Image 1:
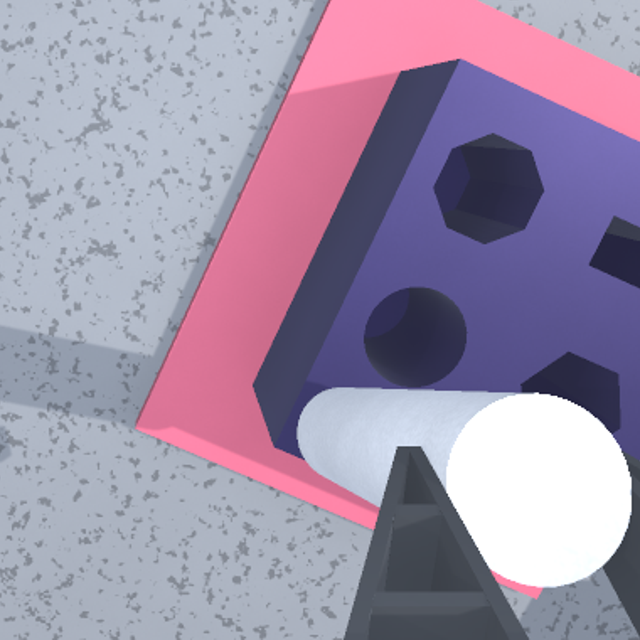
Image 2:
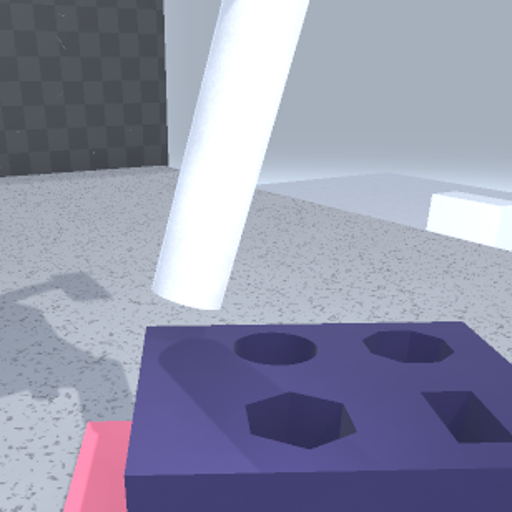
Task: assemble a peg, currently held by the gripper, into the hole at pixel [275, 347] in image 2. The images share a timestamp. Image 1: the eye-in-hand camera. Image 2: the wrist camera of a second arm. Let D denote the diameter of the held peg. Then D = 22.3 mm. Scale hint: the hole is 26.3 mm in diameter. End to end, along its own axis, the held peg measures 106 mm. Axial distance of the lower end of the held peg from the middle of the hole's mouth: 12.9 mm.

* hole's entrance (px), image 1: [415, 337]
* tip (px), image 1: [343, 434]
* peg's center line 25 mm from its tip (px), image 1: [368, 441]
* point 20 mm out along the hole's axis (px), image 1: [441, 359]
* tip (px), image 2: [186, 298]
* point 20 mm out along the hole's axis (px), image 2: [278, 285]
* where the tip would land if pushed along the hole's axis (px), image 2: [186, 336]
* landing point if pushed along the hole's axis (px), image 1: [332, 415]
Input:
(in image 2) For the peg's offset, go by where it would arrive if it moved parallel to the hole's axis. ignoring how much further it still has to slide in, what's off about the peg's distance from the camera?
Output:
it's too far
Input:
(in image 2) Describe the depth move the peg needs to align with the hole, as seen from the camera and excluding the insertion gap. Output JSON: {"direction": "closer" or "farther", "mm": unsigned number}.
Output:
{"direction": "closer", "mm": 8.4}
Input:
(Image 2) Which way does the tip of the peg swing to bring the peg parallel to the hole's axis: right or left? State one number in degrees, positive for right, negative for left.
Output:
15
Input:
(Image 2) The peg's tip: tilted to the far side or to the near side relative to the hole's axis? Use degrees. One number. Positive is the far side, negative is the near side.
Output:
-8
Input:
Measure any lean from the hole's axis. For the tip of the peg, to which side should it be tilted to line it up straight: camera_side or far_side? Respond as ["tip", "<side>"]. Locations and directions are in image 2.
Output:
["tip", "far_side"]
